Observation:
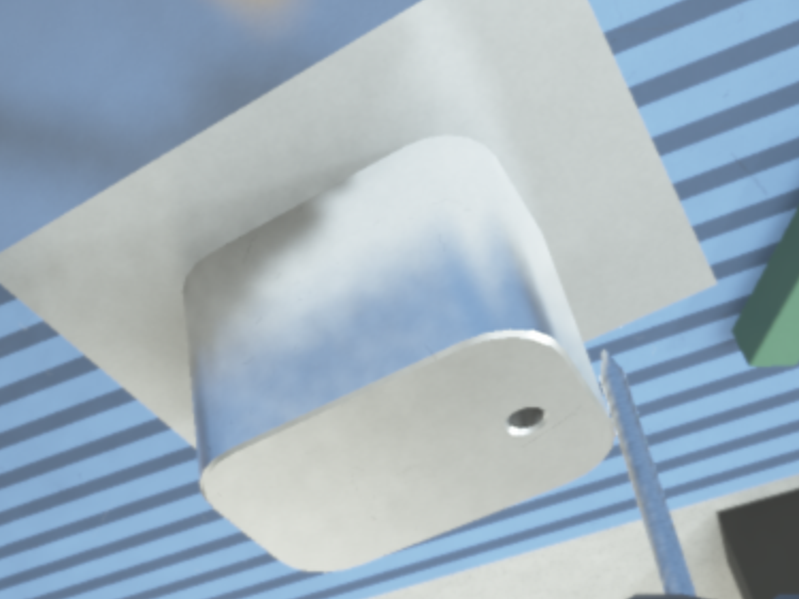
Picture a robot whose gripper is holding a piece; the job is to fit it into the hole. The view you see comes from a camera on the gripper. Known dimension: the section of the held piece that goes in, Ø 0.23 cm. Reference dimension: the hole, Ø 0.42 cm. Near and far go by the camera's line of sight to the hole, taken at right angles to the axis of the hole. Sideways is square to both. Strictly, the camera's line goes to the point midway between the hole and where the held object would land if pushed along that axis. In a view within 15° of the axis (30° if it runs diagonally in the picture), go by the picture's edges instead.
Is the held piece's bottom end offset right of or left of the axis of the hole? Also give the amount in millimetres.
9.7 mm right
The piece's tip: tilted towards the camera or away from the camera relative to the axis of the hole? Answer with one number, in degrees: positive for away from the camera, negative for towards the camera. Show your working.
Tip at x=604, y=350
20 mm back along its center line: x=656, y=517
If it were straight, that would be at x=671, y=524
The difference has a component of 9.7 px towards the camera
At about 5.87 px/mm, that's 9.7 / 5.87 = 1.7 mm
Its rear end leans asin(1.7 / 20) = 5° that way, so its tip points away from the camera
Answer: 5
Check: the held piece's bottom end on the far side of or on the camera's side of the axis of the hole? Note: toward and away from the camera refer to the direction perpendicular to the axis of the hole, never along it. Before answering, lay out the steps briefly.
Tip at x=604, y=350, hole at x=526, y=420
Gap along the axis ≈ 9.6 mm
Pushed straight in, it lands at x=577, y=280
Its miss has a component of 116.6 px towards the camera
Scale that way ≈ 5.69 px/mm
Offset = 116.6 / 5.69 = 20.5 mm
Answer: Camera's side
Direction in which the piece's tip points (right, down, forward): [0.01, -0.75, 0.66]
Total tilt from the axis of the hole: 6°
